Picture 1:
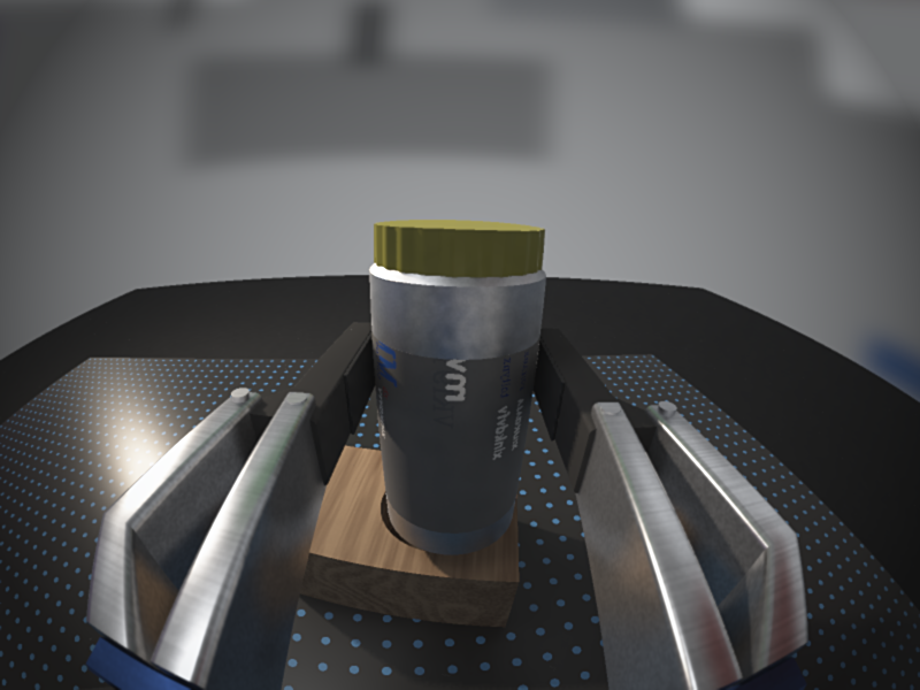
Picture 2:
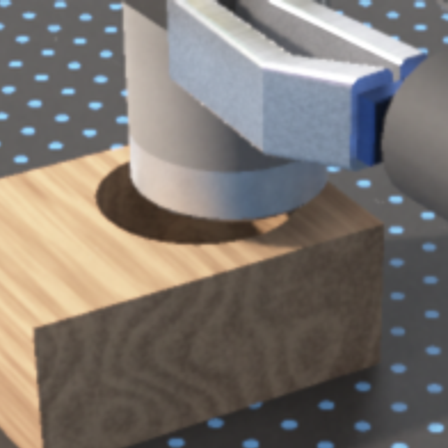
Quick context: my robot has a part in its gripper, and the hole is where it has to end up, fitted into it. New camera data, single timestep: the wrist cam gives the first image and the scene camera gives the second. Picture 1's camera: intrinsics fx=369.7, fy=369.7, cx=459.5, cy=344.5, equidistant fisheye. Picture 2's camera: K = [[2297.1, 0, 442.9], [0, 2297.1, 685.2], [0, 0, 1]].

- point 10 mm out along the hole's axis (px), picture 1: (440, 490)

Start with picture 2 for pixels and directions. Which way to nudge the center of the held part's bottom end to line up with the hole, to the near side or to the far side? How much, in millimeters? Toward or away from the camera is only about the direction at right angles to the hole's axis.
4.9 mm to the far side

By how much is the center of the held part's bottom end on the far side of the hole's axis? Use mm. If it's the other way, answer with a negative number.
-4.9
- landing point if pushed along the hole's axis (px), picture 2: (230, 203)
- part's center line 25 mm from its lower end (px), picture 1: (451, 467)
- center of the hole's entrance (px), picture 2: (197, 195)
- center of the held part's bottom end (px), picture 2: (230, 178)
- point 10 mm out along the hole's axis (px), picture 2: (196, 163)

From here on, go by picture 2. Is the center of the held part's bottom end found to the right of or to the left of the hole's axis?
right

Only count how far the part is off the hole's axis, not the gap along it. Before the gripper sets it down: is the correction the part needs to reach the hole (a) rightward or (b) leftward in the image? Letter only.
b

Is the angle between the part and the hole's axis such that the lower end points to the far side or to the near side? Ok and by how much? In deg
0°
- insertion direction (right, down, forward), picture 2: [-0.04, 0.77, 0.64]
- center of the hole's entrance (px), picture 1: (440, 505)
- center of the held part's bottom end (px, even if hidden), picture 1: (450, 508)
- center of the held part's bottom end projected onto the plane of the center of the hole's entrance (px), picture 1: (450, 519)
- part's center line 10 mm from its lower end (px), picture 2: (229, 145)
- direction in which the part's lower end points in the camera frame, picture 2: [-0.04, 0.77, 0.64]
